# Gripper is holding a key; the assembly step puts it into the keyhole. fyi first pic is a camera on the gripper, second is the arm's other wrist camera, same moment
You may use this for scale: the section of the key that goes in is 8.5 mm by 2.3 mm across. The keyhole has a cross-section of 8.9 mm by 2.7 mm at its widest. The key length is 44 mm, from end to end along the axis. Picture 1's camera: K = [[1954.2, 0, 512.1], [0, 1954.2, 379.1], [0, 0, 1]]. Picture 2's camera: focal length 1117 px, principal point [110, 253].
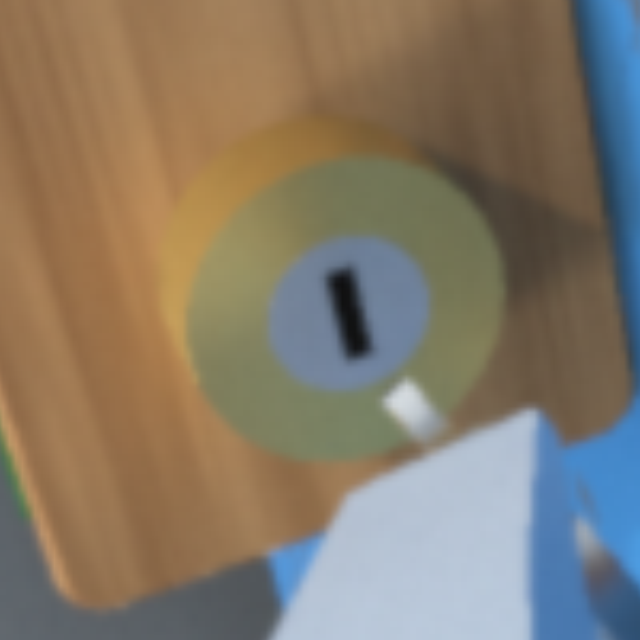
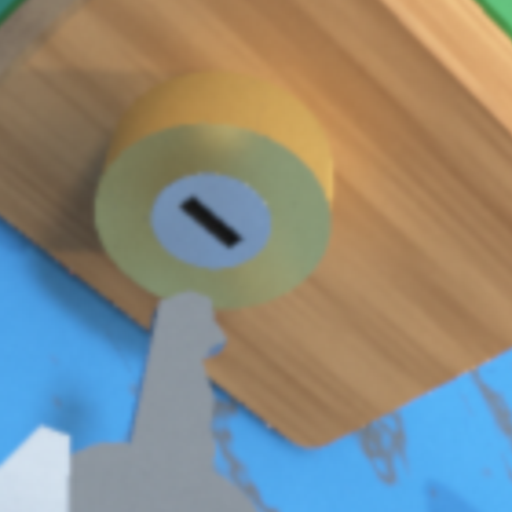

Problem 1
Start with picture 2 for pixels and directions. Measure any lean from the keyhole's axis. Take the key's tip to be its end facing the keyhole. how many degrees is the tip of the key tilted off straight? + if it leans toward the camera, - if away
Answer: +5.0°

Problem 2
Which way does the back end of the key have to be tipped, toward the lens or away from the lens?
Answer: Toward the lens

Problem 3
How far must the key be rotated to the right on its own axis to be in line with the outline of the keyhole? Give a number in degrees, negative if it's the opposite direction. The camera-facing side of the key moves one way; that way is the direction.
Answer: +23.1

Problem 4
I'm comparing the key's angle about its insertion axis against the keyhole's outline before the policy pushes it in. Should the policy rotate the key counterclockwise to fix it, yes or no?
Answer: No.

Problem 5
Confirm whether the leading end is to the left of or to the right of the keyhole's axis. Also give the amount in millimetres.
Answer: 0.3 mm left
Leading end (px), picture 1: [399, 399]
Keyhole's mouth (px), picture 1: [349, 314]
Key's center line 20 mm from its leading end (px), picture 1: [502, 500]
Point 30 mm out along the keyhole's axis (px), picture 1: [465, 471]
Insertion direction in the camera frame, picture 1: [-0.35, -0.41, 0.84]
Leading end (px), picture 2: [196, 300]
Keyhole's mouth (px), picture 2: [211, 222]
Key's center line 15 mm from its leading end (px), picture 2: [177, 408]
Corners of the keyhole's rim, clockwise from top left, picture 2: [177, 206], [192, 194], [244, 238], [228, 249]
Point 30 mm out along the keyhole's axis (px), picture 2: [183, 406]
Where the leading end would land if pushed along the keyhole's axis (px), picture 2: [209, 215]
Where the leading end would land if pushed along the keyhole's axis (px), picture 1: [345, 325]

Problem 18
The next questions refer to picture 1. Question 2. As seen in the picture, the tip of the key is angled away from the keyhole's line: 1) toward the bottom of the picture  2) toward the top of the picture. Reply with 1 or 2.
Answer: 1

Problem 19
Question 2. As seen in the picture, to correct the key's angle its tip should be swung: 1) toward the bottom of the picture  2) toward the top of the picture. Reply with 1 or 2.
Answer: 2
